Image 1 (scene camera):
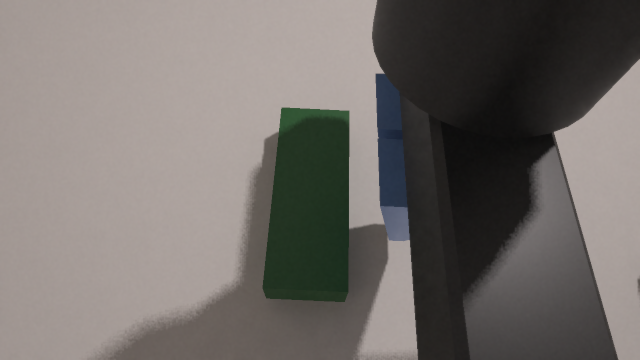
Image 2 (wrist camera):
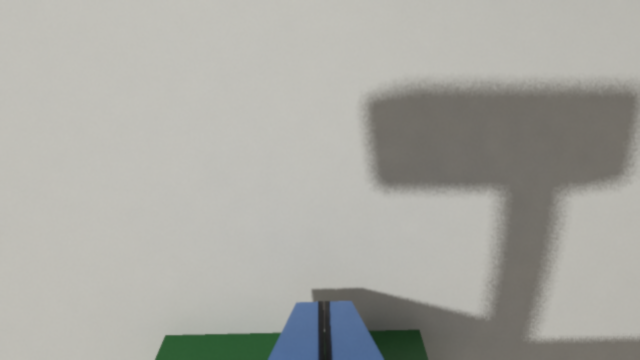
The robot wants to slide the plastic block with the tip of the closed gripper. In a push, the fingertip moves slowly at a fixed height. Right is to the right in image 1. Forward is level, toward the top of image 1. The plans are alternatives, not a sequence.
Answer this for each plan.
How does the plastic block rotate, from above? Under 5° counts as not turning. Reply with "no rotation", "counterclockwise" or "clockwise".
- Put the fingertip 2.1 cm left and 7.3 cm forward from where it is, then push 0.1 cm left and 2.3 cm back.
no rotation
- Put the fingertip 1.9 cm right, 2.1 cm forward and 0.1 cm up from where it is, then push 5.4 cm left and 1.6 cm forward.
counterclockwise
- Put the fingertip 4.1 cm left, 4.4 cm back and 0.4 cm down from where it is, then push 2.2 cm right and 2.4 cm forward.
counterclockwise
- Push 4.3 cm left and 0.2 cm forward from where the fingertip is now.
clockwise
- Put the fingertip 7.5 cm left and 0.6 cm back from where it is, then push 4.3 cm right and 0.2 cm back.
counterclockwise
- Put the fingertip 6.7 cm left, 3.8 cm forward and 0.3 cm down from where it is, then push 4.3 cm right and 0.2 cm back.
clockwise
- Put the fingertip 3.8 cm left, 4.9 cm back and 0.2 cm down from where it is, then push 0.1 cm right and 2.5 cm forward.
no rotation
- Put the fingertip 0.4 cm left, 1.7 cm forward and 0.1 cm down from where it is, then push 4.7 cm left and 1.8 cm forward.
counterclockwise
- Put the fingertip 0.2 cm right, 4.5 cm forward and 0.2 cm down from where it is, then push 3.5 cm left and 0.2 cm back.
counterclockwise
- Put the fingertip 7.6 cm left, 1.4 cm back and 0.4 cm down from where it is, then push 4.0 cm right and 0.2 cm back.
counterclockwise
